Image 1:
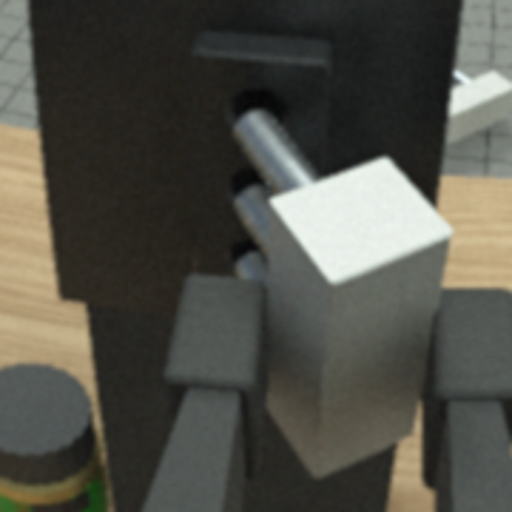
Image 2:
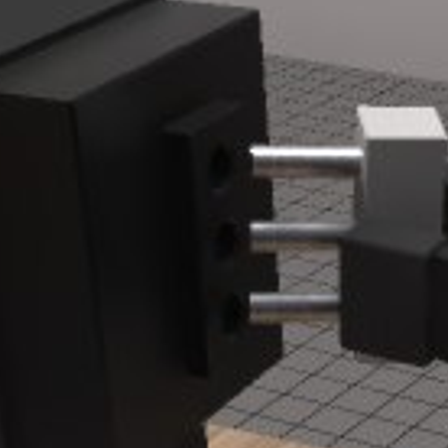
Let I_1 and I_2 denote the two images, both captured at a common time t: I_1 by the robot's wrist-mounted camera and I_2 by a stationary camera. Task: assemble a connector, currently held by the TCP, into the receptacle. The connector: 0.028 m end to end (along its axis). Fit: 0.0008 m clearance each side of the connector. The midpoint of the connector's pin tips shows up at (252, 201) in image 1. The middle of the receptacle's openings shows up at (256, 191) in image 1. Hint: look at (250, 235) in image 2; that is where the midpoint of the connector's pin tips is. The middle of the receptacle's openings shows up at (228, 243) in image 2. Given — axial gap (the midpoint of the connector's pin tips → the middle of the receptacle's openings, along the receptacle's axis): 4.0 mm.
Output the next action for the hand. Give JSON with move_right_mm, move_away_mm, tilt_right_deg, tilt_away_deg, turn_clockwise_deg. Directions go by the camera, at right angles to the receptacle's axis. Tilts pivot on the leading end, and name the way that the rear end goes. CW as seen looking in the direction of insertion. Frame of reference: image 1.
{"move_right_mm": 0.2, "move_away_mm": 1.8, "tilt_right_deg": -33, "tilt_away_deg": -2, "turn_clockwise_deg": 2}
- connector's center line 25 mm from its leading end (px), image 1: (363, 350)
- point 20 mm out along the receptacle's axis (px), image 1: (237, 306)
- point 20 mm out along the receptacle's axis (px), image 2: (346, 261)
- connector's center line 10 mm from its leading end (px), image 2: (316, 236)
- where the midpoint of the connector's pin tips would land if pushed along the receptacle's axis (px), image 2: (227, 232)
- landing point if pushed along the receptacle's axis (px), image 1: (256, 180)
